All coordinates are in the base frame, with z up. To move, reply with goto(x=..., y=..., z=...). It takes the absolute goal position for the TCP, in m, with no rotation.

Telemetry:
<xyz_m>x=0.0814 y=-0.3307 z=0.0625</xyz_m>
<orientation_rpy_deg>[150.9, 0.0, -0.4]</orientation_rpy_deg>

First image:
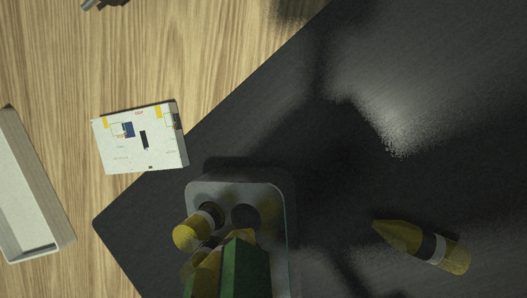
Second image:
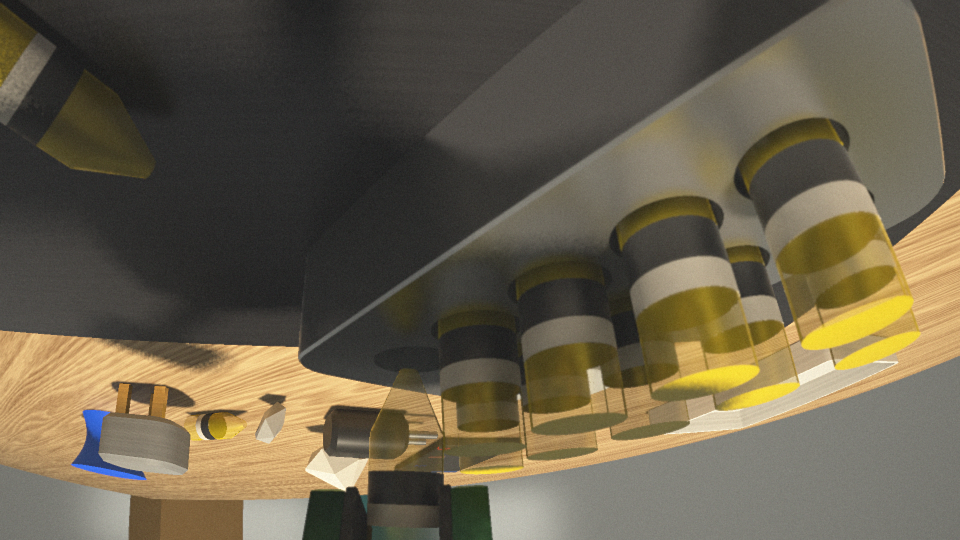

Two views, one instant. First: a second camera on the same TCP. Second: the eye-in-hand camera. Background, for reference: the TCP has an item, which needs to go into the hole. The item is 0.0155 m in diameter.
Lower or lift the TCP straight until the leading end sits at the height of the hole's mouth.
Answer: goto(x=0.0814, y=-0.3307, z=0.0579)
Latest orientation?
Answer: [150.9, 0.0, -0.4]
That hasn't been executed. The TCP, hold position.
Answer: goto(x=0.0814, y=-0.3307, z=0.0625)
